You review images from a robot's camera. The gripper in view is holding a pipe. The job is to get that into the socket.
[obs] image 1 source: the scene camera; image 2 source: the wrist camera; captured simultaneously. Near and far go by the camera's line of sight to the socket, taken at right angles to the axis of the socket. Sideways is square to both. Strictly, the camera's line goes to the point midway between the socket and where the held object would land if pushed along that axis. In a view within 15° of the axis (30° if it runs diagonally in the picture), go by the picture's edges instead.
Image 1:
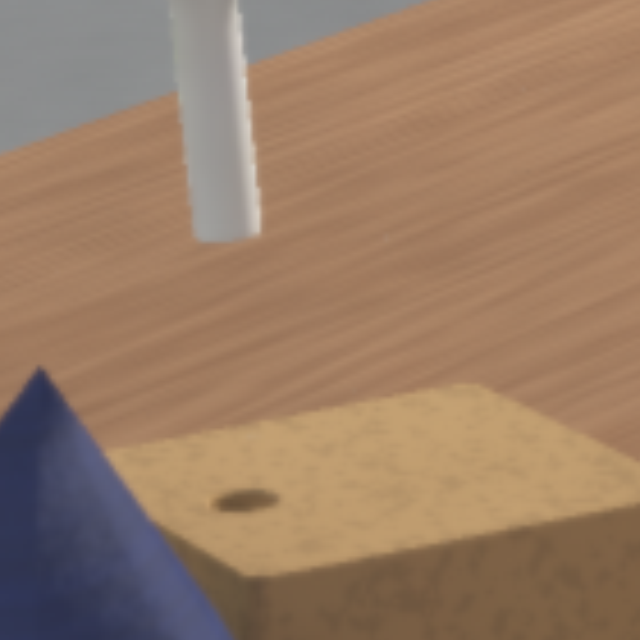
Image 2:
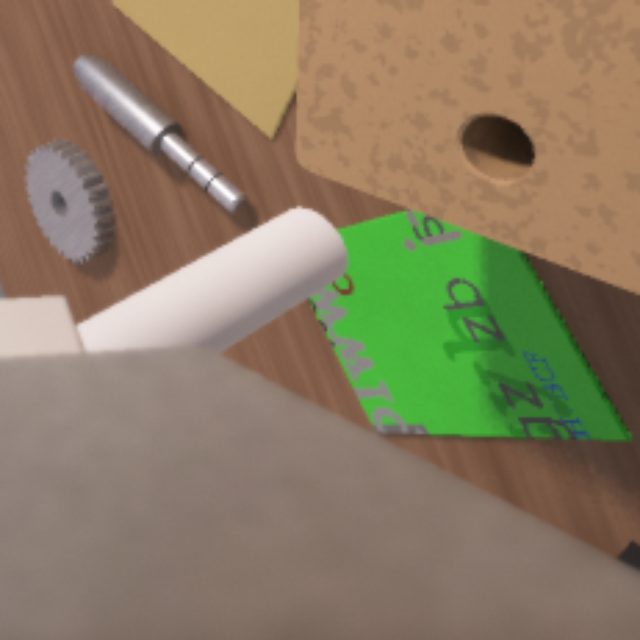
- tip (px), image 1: (227, 232)
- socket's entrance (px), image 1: (242, 500)
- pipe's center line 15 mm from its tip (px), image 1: (215, 115)
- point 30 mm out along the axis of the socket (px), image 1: (229, 269)
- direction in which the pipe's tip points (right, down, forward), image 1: [0.15, 0.94, 0.30]
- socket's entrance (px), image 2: (494, 149)
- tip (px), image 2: (312, 244)
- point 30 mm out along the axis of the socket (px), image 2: (340, 229)
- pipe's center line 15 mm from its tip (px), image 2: (210, 303)
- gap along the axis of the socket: 34.8 mm
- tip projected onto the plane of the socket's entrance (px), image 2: (494, 149)
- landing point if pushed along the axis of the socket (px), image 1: (242, 500)
